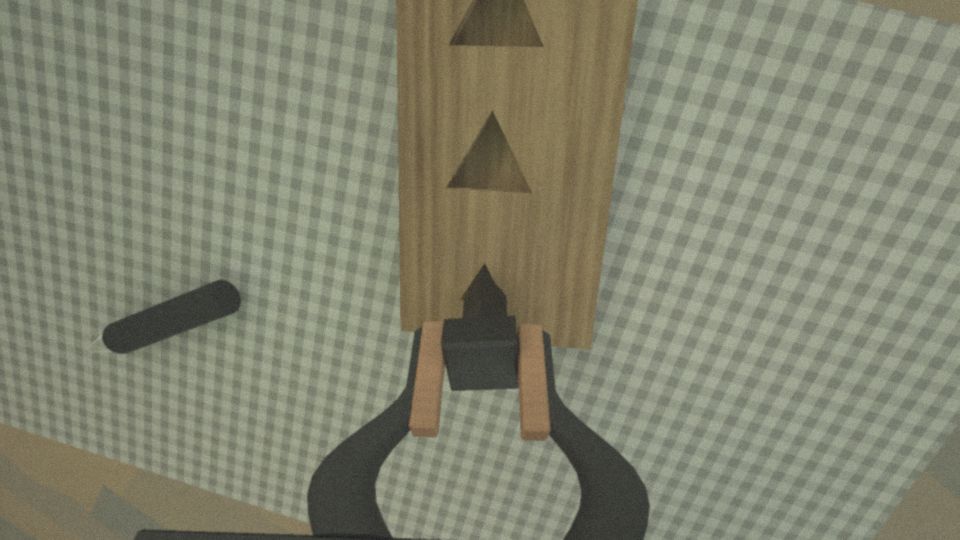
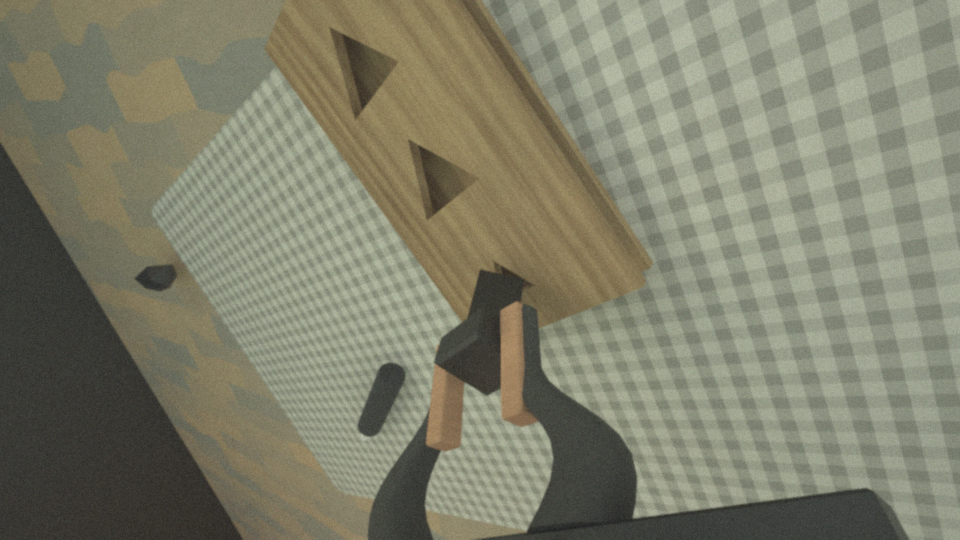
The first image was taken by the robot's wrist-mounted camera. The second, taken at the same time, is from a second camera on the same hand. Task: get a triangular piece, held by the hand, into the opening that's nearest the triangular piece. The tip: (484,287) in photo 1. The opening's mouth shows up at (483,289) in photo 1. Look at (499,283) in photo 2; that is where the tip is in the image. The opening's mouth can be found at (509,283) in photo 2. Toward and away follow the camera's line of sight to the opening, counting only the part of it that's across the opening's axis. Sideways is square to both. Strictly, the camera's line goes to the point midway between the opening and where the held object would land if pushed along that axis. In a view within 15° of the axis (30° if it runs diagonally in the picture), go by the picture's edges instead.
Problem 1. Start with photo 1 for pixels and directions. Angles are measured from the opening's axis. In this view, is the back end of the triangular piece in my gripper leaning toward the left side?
No

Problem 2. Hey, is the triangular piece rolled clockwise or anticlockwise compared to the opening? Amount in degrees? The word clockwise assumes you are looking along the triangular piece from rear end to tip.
Anticlockwise, 6°

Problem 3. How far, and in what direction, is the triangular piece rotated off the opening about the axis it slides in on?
6 degrees counterclockwise

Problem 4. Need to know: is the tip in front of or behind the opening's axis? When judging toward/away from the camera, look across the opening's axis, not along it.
In front

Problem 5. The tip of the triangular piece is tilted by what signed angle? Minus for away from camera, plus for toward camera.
+18°

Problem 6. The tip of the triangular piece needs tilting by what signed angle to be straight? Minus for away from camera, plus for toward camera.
-18°
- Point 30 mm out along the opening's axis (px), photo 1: (469,325)
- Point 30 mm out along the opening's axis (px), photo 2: (462,333)
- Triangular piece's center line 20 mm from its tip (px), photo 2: (490,330)
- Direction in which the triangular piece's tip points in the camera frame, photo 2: [0.17, -0.65, 0.74]
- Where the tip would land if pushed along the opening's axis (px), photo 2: (506,276)
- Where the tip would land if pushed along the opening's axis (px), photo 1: (485,282)
